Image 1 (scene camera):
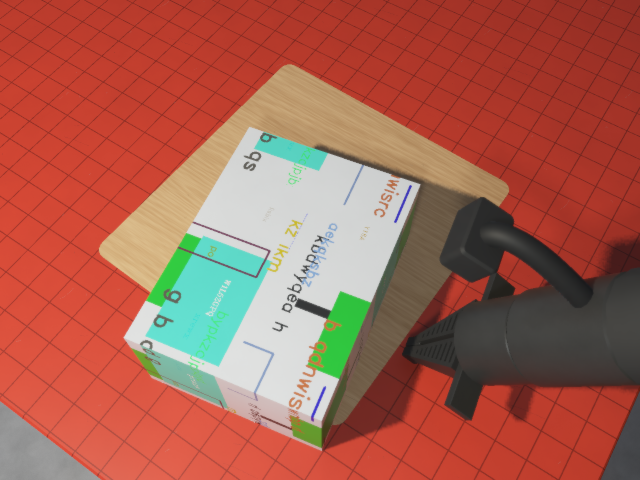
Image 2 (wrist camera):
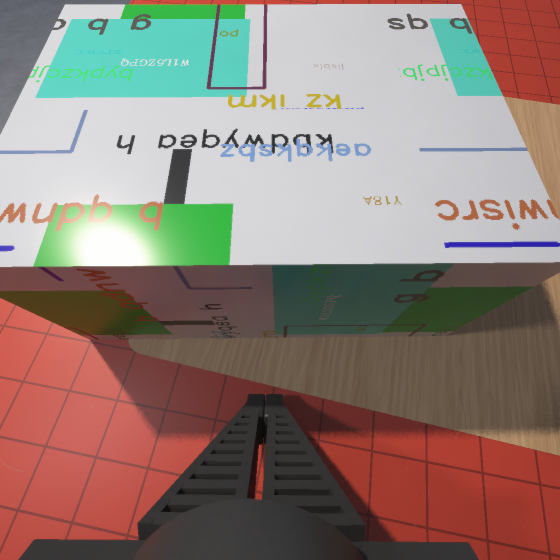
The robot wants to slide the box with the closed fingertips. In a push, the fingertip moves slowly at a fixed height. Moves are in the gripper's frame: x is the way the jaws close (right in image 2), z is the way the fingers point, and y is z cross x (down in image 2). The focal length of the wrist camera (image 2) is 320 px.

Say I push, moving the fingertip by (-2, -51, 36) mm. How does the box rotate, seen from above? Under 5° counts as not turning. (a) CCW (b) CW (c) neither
c

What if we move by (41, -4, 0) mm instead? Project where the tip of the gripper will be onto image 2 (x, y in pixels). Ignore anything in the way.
(353, 399)

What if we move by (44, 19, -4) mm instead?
(359, 448)
